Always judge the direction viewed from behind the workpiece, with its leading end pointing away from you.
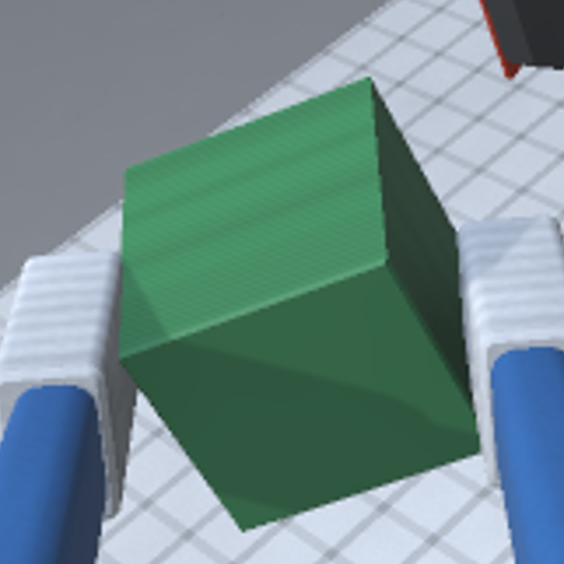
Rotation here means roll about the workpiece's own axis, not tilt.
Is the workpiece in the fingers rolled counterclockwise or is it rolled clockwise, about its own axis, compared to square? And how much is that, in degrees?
counterclockwise, 20°

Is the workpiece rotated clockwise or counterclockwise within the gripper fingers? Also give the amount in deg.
counterclockwise, 20°
